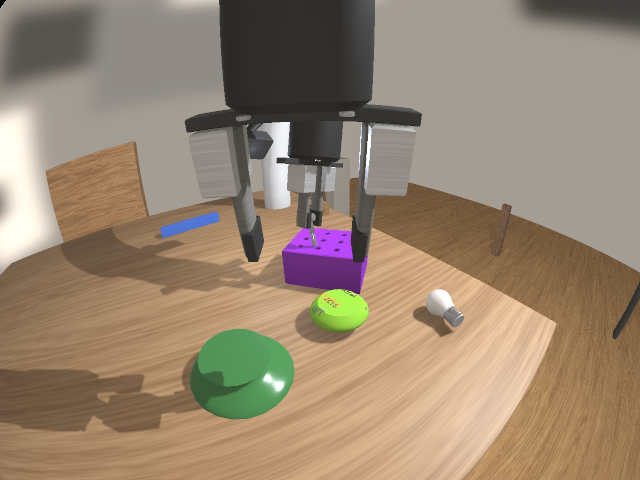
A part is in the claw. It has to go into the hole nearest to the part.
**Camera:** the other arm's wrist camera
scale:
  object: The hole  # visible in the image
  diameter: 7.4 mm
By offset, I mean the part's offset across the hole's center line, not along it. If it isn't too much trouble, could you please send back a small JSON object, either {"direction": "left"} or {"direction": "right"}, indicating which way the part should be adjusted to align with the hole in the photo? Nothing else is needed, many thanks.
{"direction": "right"}
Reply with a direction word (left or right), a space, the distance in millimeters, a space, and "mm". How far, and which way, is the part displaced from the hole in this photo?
left 3.5 mm
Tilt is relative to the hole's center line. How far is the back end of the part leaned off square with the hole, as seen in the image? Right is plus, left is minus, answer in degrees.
-7°
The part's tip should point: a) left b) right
a
